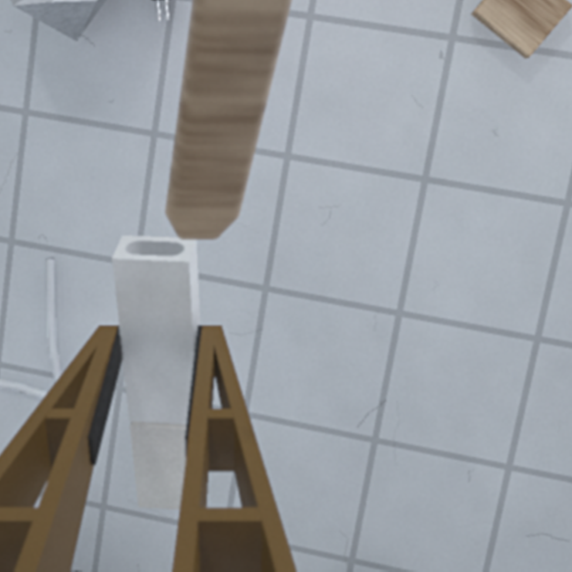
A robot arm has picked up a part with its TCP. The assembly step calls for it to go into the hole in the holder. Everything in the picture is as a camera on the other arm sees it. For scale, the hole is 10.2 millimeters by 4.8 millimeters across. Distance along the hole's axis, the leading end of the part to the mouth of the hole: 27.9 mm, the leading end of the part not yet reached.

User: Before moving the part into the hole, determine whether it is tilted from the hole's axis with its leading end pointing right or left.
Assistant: left
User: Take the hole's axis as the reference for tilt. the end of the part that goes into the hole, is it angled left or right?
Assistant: left
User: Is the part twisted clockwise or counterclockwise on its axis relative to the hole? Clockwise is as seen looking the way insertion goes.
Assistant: counterclockwise
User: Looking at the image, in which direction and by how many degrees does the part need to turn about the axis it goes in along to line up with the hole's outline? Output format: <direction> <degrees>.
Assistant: clockwise 15
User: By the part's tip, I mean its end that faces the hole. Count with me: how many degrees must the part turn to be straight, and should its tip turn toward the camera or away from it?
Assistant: 24 degrees, toward the camera.
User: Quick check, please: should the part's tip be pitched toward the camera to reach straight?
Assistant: Yes
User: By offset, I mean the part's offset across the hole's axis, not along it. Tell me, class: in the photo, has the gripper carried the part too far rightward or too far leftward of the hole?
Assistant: It has carried it too far rightward.
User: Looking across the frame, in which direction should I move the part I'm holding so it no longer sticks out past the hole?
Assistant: To the left.
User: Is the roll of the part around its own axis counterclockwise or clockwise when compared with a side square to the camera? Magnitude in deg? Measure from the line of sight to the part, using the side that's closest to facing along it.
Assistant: 14° counterclockwise
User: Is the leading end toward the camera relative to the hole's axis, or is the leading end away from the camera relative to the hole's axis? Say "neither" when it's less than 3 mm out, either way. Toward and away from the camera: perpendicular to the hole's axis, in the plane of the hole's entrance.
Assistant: toward
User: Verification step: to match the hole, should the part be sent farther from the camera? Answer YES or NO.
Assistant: YES
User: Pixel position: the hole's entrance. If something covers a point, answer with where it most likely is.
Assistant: (154, 248)
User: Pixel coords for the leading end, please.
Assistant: (198, 233)
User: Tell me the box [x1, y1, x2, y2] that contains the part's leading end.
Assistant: [176, 227, 220, 239]
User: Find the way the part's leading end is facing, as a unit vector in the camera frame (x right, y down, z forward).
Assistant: [-0.16, 0.59, 0.79]
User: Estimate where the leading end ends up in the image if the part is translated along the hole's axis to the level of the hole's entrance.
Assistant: (207, 423)
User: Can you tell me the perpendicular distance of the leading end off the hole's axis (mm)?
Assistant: 45
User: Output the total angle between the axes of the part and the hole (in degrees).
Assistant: 25
